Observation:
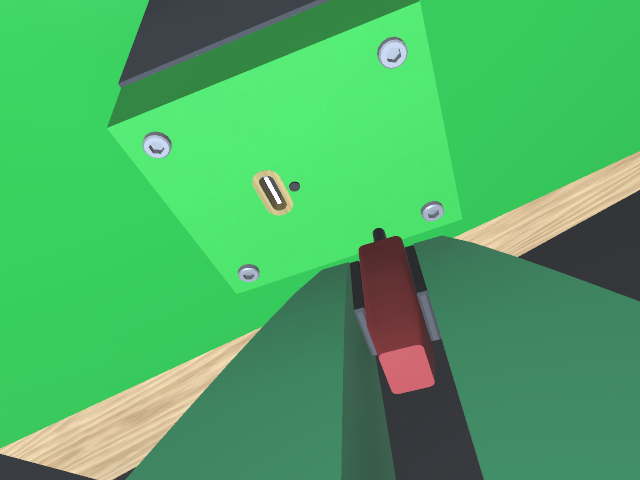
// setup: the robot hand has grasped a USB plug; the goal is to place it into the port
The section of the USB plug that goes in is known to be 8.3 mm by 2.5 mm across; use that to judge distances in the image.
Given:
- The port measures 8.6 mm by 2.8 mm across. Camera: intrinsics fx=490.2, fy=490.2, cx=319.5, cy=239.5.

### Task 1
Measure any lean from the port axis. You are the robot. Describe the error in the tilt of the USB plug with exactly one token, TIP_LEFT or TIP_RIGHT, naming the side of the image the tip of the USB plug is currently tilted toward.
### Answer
TIP_RIGHT
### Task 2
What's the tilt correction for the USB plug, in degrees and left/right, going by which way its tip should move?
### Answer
5° left
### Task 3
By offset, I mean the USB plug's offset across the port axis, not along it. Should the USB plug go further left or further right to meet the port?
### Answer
left
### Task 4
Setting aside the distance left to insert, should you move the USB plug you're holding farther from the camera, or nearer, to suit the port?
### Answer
Nearer
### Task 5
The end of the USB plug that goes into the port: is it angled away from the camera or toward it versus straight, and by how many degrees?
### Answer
Away from the camera, 15°
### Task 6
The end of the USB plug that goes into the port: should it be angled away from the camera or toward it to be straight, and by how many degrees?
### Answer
Toward the camera, 15°
